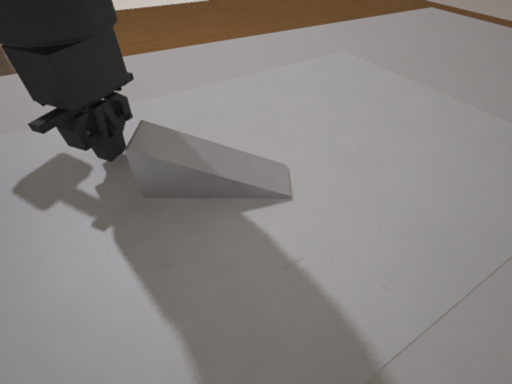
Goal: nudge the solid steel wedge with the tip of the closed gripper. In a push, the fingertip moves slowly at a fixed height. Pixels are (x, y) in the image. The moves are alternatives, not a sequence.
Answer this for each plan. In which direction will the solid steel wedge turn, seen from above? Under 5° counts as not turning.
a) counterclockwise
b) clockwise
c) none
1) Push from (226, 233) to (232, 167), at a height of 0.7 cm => a
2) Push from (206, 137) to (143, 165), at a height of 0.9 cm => a
